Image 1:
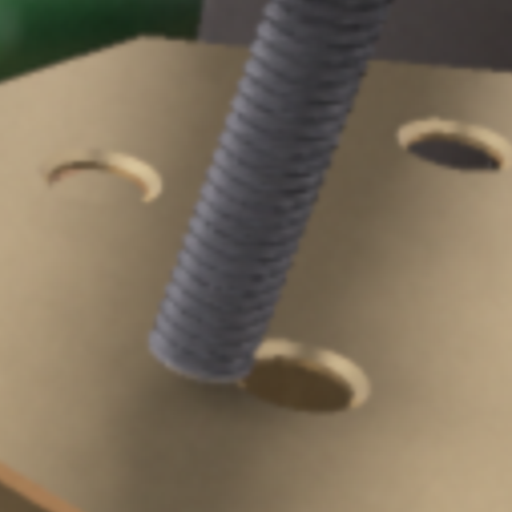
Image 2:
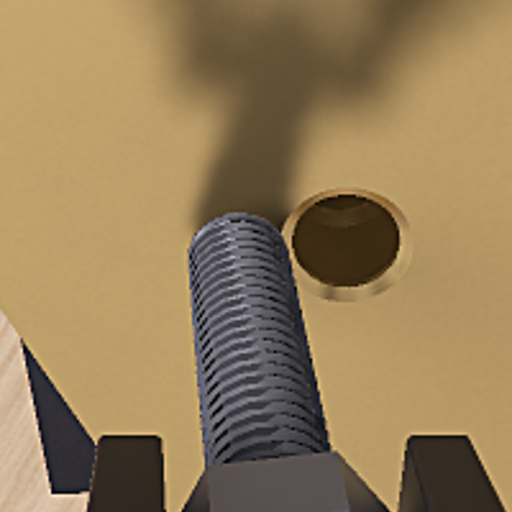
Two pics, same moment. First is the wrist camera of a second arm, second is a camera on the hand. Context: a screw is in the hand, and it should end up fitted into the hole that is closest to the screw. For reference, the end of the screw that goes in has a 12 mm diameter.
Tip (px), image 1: (198, 357)
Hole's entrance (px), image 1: (299, 376)
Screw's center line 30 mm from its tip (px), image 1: (295, 95)
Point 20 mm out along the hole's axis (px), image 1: (347, 209)
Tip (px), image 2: (237, 254)
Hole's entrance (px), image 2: (346, 246)
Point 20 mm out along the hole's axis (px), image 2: (355, 344)
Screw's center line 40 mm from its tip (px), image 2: (272, 487)
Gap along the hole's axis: 2.9 mm
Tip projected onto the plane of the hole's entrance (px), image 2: (237, 241)
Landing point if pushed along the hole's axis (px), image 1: (192, 380)
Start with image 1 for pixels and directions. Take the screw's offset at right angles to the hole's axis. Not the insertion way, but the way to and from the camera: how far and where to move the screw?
6.2 mm farther from the camera
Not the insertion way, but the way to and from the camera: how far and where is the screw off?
6.2 mm too close to the camera
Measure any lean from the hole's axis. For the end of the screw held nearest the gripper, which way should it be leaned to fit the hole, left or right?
left
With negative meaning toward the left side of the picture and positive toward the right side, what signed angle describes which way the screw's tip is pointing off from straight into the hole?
-5°
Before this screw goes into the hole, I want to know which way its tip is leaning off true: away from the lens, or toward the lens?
Toward the lens
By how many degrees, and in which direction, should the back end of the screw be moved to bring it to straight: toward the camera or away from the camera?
3°, toward the camera
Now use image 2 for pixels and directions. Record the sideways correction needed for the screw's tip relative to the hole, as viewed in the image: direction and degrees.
Right, 6°
